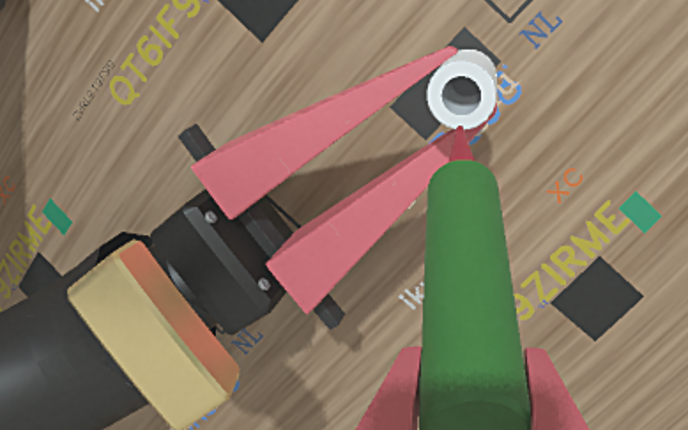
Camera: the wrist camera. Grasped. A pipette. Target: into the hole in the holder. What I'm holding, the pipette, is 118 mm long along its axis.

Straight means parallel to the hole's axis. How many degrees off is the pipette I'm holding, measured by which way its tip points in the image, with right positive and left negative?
-4°
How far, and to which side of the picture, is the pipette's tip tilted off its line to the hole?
4° to the left
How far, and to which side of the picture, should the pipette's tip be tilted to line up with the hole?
4° to the right
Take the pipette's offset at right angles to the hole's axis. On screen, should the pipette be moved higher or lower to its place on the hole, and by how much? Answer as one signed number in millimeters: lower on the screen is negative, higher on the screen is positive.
+9.3 mm
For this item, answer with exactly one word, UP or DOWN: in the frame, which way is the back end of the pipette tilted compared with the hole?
DOWN
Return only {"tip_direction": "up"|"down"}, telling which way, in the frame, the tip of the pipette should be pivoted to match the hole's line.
{"tip_direction": "down"}
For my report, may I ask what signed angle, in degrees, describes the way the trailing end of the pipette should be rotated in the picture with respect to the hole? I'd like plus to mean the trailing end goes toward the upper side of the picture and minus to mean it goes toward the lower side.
+13°
